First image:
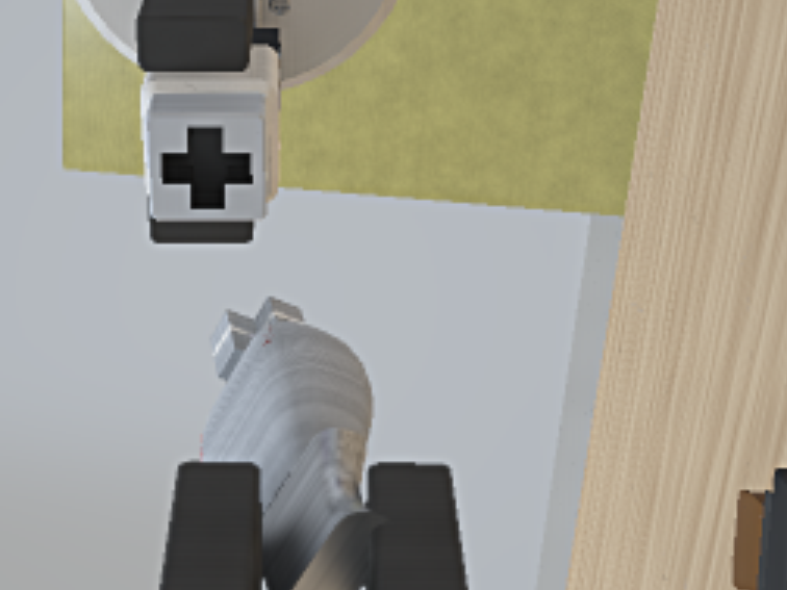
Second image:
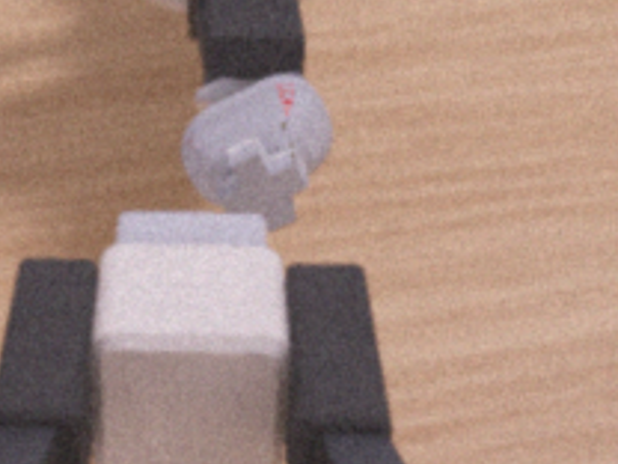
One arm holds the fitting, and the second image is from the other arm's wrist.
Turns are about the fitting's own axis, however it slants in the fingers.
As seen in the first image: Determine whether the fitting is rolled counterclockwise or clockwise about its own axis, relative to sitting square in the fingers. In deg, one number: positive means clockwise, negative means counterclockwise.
29

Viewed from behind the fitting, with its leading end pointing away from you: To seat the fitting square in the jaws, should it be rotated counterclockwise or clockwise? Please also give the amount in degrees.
29 deg counterclockwise

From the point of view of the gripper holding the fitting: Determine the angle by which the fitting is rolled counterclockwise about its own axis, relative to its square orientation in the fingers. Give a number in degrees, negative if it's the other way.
-29

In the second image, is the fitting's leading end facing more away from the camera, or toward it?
toward
